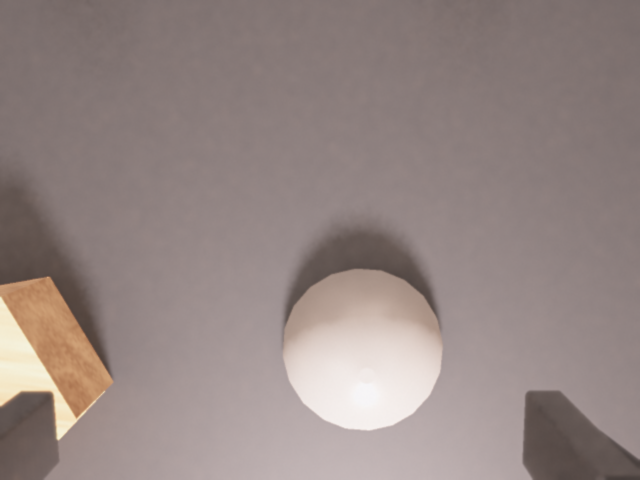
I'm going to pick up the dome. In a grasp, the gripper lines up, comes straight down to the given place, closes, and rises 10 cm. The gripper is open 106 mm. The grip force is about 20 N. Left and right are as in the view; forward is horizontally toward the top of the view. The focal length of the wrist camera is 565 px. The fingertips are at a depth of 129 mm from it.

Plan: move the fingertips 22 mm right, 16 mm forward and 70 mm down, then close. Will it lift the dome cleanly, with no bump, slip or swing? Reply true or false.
false
